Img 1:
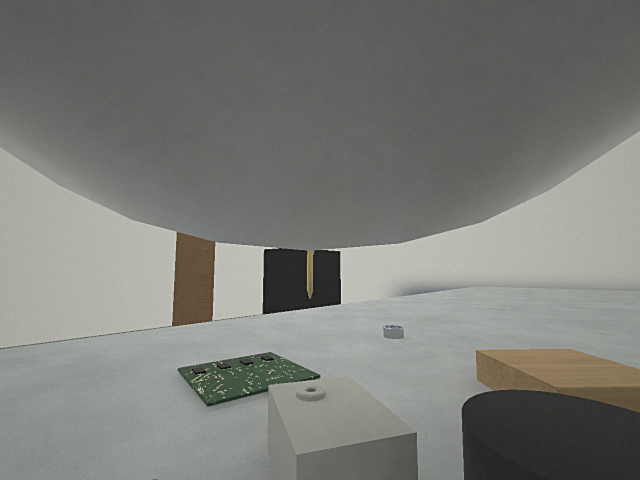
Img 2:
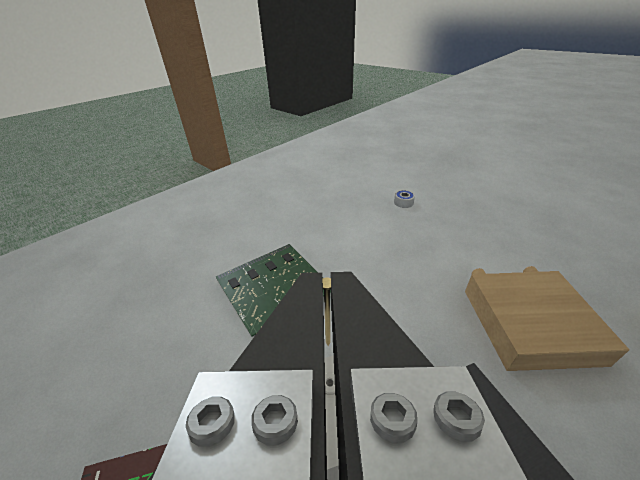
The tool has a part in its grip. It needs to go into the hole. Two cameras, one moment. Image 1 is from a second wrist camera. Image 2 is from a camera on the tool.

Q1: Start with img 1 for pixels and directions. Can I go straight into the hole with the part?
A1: Yes. It's lined up and straight, so guide it straight in.

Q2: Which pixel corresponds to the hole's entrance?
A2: (311, 389)

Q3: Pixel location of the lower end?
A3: (310, 298)

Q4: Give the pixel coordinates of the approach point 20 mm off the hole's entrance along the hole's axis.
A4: (311, 324)

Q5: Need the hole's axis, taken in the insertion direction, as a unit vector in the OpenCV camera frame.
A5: [0.00, 0.99, -0.10]

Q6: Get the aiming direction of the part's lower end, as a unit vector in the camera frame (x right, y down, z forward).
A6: [0.00, 0.99, -0.10]

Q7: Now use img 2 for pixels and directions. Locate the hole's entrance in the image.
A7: (329, 382)

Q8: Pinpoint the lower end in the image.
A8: (328, 346)

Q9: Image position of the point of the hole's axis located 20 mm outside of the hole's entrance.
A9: (329, 357)

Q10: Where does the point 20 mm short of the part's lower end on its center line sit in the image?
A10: (327, 312)

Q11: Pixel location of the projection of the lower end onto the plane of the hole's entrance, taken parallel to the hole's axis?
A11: (328, 382)

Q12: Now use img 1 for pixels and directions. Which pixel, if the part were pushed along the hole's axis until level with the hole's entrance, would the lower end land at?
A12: (309, 389)

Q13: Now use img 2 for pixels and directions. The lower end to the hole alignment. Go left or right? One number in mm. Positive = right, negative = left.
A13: +0.4

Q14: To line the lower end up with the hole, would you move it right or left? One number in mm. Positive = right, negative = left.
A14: +0.4
